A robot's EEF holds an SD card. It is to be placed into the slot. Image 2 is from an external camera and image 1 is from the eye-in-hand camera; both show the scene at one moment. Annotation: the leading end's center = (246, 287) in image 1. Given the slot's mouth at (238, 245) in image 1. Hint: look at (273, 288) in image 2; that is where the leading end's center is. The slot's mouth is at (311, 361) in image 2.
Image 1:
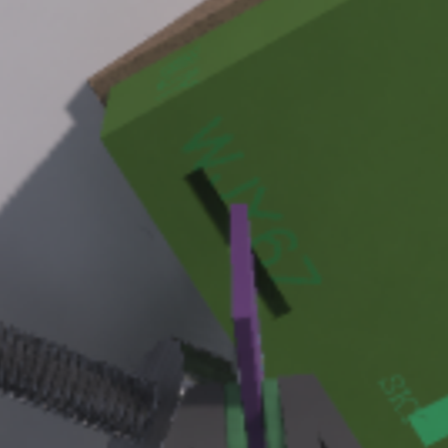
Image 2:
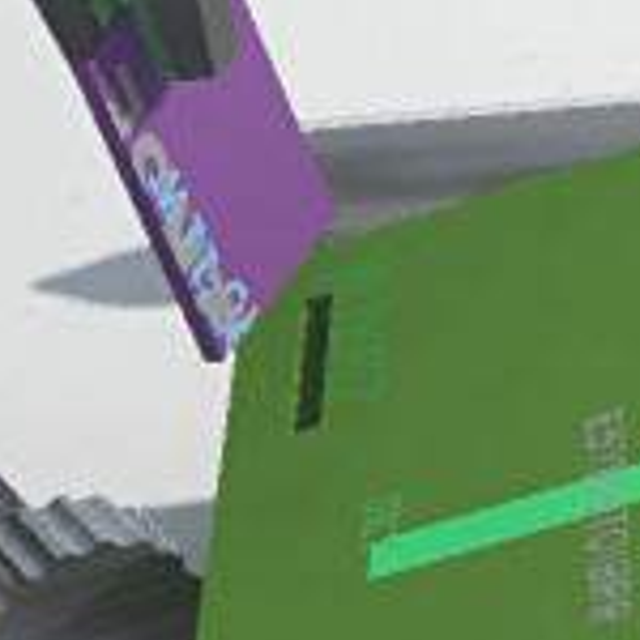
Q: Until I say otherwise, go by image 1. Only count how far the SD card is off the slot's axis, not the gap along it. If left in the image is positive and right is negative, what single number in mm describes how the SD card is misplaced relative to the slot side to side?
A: -1.0 mm
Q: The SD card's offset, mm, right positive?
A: 1.0 mm
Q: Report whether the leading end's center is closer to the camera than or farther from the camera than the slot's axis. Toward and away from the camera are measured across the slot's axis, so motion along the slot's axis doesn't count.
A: Farther
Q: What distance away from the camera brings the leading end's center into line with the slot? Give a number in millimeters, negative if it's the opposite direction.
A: -1.8
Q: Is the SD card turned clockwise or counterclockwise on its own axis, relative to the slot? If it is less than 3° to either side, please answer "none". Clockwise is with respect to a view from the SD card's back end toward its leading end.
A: Clockwise
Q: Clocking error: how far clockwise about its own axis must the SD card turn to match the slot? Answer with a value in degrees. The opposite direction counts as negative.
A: -25
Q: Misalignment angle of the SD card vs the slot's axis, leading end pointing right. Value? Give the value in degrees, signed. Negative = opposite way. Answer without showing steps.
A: 0
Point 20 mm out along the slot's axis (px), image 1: (240, 311)
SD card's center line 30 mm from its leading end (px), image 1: (251, 404)
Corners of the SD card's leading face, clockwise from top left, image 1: (230, 204), (246, 202), (263, 367), (247, 368)
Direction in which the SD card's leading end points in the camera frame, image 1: [0.00, -0.32, 0.95]
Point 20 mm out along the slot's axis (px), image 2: (232, 183)
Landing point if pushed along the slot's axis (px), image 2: (310, 372)
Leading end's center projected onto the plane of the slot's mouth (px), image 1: (245, 257)
